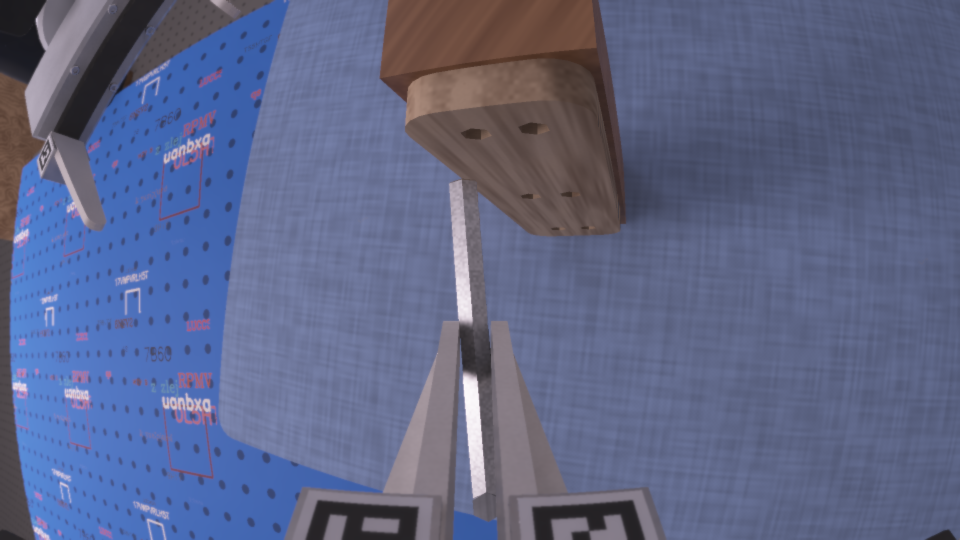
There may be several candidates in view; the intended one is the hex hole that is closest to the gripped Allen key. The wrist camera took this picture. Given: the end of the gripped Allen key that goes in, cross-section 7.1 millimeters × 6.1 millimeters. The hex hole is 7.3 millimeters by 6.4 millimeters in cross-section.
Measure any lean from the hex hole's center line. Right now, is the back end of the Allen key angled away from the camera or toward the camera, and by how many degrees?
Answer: Toward the camera, 3 degrees
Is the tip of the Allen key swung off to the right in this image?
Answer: No.
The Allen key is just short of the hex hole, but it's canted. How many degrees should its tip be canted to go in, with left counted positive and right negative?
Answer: -6°
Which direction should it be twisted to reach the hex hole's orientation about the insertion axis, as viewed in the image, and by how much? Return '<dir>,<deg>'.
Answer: counterclockwise,15
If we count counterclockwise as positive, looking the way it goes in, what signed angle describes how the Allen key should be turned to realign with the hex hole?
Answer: 15°
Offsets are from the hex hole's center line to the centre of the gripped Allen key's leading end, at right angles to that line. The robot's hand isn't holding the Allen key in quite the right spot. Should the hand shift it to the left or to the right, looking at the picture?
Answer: It should shift it to the right.
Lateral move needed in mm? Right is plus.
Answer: 2.7 mm
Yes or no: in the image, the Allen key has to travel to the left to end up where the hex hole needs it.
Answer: No
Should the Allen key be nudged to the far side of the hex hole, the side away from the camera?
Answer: No
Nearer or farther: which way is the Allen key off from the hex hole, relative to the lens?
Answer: Farther
